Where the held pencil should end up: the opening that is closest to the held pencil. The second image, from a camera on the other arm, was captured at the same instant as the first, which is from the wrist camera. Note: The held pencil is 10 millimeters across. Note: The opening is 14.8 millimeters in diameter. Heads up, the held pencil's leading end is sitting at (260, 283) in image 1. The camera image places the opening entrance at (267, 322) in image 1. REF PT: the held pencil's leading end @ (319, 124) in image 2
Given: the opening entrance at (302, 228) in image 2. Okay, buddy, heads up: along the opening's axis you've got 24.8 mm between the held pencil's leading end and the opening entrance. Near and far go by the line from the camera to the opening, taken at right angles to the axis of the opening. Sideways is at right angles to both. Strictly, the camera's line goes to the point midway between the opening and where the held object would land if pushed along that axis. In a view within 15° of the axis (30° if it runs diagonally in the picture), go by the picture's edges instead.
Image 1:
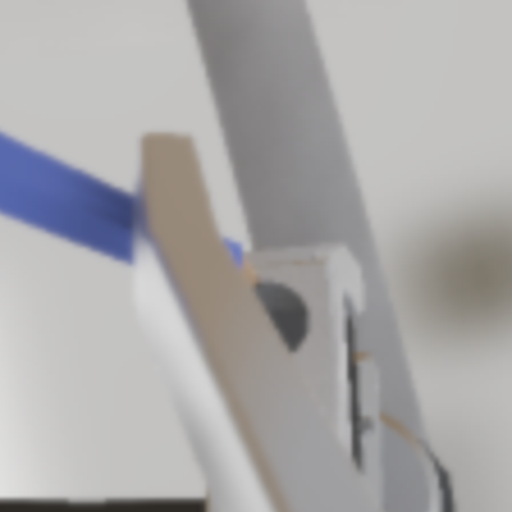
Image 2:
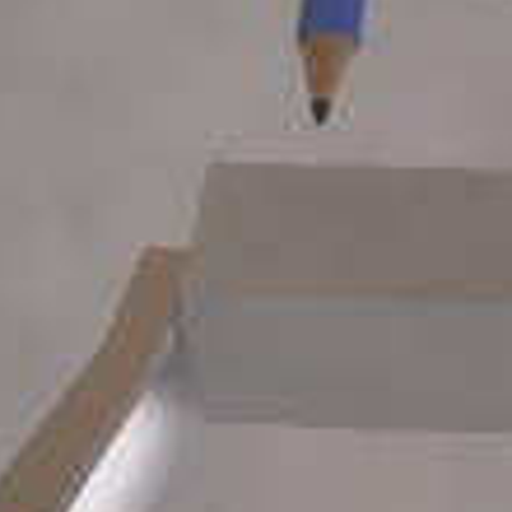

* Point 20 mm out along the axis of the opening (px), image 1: (250, 294)
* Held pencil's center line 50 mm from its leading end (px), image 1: (73, 205)
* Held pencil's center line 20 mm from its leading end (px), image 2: (331, 15)
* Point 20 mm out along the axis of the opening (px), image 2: (316, 132)
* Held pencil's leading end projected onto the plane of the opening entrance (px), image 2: (301, 241)
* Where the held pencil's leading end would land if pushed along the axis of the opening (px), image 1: (281, 319)
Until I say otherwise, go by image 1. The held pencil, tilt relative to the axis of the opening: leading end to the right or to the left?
Right
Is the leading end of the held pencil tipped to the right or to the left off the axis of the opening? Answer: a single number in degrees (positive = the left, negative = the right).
-18
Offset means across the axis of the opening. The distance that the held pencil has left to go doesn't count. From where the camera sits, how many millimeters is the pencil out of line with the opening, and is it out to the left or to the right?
2.2 mm, to the right
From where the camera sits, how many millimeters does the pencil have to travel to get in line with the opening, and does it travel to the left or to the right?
2.2 mm, to the left
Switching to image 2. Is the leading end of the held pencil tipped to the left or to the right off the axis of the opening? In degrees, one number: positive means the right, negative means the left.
2
